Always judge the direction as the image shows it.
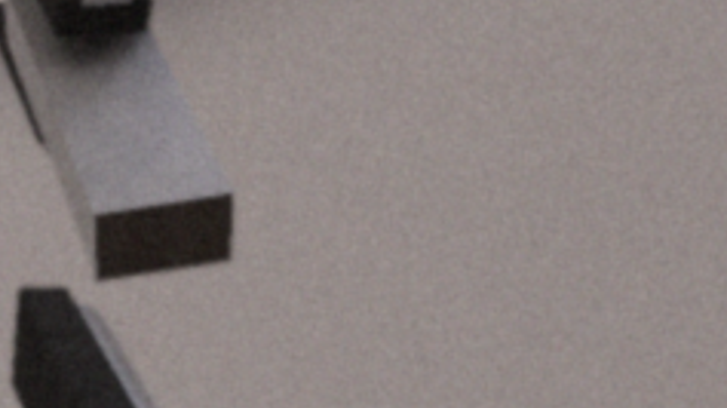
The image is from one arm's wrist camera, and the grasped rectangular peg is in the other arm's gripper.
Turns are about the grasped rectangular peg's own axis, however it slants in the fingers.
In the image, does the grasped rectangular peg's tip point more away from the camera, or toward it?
Toward
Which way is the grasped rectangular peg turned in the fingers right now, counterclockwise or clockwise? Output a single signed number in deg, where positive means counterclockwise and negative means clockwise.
10
